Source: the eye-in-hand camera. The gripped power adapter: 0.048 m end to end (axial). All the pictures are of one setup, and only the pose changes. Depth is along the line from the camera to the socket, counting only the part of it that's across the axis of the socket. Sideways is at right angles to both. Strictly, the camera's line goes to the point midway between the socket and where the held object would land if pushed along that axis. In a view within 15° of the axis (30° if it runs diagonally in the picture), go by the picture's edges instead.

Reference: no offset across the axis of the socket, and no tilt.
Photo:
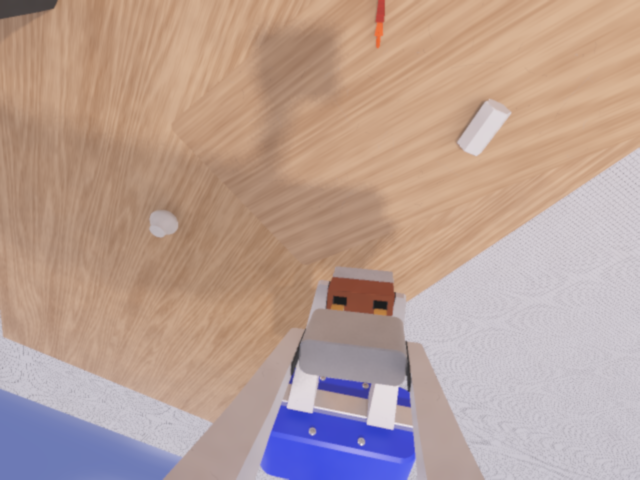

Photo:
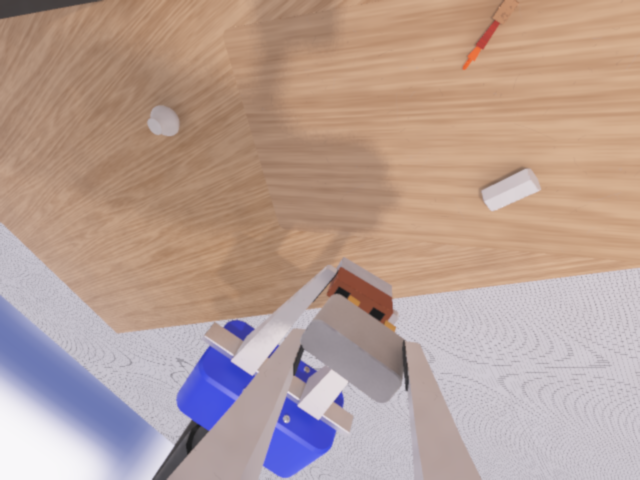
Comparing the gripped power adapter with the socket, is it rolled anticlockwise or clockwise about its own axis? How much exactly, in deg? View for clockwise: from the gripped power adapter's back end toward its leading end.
0.0 degrees
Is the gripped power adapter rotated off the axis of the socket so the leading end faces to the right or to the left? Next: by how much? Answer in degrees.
right, 9.3 degrees
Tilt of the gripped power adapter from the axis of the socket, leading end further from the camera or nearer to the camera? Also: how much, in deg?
further, 1.3 degrees
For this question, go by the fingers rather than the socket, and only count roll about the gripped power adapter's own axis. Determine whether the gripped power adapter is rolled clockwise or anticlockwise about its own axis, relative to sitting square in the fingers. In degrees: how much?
clockwise, 27.5 degrees
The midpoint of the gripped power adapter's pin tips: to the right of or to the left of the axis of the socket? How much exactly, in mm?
right, 6.7 mm
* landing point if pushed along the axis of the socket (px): [371, 305]
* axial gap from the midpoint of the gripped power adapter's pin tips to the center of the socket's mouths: 9.7 mm

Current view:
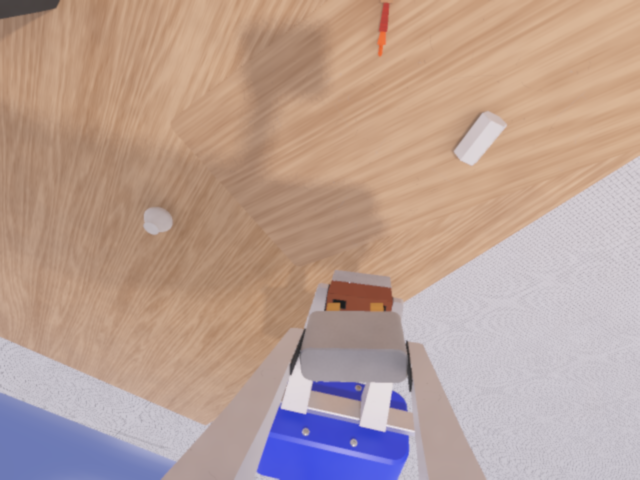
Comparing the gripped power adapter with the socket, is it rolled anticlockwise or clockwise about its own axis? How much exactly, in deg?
anticlockwise, 7.2 degrees
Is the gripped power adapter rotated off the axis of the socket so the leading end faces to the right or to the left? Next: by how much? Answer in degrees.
left, 2.4 degrees
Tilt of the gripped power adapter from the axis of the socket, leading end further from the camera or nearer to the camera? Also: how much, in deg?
nearer, 4.9 degrees
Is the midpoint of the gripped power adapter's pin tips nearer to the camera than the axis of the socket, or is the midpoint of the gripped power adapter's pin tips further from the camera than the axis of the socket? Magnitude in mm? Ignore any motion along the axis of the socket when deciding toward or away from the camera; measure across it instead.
nearer, 6.2 mm
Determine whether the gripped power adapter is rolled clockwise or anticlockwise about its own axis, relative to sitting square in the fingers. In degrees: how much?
anticlockwise, 4.9 degrees
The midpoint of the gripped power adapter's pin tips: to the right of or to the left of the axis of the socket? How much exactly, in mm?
left, 2.0 mm
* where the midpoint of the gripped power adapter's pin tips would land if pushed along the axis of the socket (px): [356, 296]
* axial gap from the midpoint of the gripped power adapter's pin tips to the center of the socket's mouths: 12.2 mm

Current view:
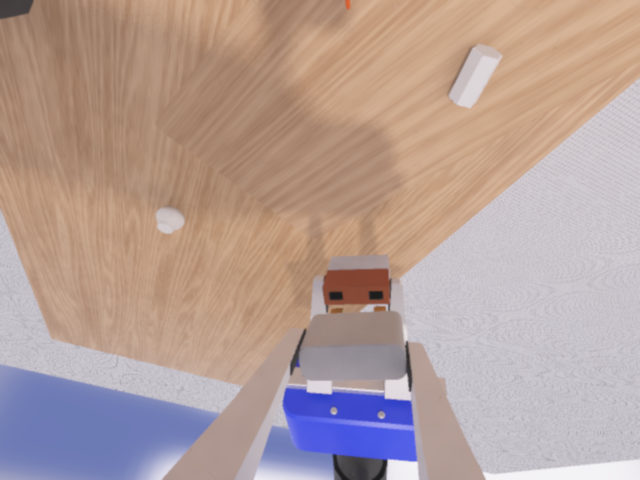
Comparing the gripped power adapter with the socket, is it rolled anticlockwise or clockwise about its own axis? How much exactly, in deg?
anticlockwise, 2.1 degrees
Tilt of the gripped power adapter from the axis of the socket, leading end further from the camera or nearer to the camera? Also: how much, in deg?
further, 7.9 degrees
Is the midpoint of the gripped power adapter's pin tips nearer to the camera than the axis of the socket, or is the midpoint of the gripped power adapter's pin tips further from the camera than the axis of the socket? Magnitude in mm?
further, 1.8 mm
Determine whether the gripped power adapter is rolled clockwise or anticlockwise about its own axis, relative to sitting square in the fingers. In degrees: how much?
anticlockwise, 10.0 degrees
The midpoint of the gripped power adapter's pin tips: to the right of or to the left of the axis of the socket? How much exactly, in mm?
right, 2.7 mm
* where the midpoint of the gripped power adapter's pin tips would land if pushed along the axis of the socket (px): [360, 299]
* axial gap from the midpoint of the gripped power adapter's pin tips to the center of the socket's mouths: 10.6 mm

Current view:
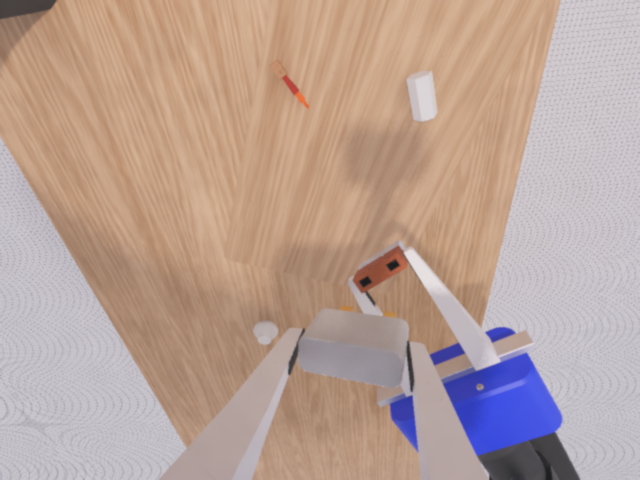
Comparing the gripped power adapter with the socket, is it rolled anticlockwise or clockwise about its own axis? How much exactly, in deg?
clockwise, 37.1 degrees
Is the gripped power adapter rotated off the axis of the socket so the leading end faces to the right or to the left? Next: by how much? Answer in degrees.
right, 1.8 degrees
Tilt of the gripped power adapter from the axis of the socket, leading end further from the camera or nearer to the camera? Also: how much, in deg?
nearer, 2.4 degrees
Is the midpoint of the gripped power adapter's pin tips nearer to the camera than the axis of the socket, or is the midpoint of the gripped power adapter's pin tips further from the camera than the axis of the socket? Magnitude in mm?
further, 2.5 mm
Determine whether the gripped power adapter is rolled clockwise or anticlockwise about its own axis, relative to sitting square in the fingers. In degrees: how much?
anticlockwise, 2.3 degrees
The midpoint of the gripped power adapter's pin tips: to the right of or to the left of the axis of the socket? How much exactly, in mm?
right, 1.5 mm
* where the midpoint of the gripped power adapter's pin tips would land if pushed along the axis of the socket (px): [380, 277]
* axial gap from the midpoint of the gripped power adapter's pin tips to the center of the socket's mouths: 56.3 mm

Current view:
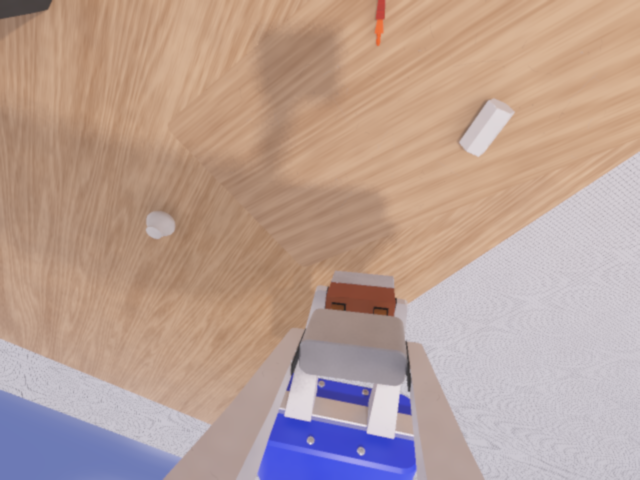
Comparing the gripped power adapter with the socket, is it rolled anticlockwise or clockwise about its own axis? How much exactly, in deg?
0.0 degrees
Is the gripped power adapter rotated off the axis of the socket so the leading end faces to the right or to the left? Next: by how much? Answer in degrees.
0.0 degrees
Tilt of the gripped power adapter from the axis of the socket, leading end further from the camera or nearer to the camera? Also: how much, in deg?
0.0 degrees
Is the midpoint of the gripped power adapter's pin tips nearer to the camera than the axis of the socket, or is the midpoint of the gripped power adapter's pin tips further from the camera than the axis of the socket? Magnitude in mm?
further, 0.1 mm
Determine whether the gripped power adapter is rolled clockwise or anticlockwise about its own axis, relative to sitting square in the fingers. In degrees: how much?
0.0 degrees
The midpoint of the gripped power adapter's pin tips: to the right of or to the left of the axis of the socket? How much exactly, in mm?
left, 0.3 mm
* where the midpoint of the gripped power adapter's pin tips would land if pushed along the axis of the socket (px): [358, 309]
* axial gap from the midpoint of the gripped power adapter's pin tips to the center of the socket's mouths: 0.5 mm

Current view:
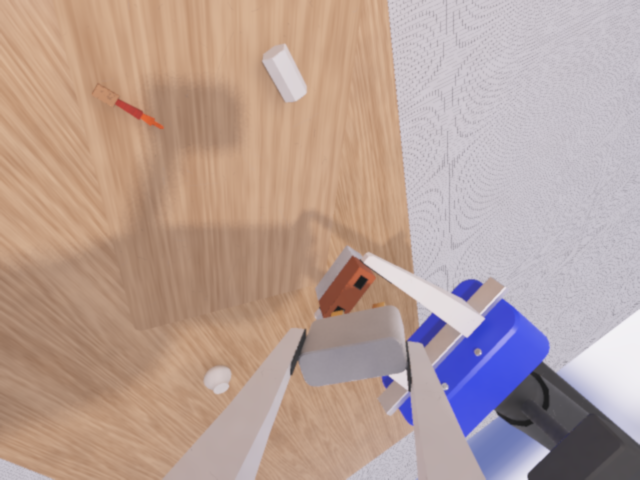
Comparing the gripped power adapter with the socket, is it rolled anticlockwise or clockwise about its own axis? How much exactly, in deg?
clockwise, 37.9 degrees
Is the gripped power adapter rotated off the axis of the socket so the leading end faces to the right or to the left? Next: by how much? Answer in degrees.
right, 14.2 degrees
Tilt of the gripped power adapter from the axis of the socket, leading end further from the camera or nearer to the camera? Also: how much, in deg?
further, 8.5 degrees
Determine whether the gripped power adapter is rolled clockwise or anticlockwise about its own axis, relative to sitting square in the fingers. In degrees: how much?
anticlockwise, 19.4 degrees
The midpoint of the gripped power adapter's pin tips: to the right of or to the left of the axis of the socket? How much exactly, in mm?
right, 2.0 mm
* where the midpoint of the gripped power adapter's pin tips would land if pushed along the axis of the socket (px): [352, 297]
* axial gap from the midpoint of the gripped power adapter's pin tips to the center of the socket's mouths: 15.0 mm

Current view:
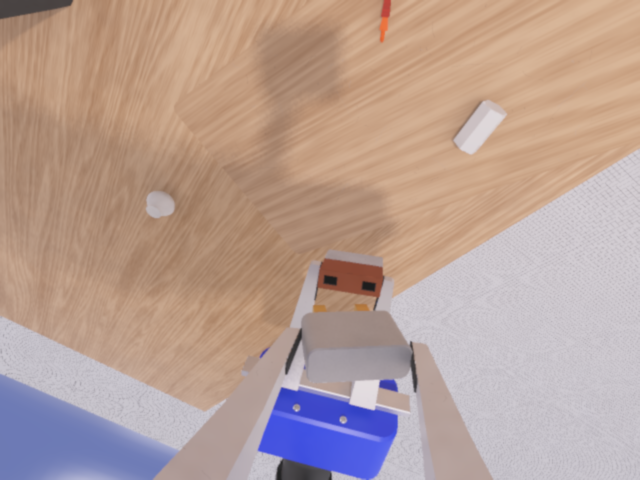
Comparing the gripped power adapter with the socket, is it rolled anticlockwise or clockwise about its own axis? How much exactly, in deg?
anticlockwise, 3.5 degrees
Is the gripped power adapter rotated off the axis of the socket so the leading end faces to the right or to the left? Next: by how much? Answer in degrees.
left, 16.7 degrees
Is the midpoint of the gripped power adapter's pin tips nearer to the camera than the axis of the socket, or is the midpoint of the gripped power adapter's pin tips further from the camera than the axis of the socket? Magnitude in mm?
further, 6.0 mm
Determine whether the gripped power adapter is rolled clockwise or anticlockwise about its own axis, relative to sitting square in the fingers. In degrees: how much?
clockwise, 0.3 degrees
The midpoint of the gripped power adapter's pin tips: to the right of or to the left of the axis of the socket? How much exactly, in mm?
left, 2.2 mm
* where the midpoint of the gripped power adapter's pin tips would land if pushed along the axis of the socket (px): [343, 291]
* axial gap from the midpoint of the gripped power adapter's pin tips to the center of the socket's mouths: 20.2 mm
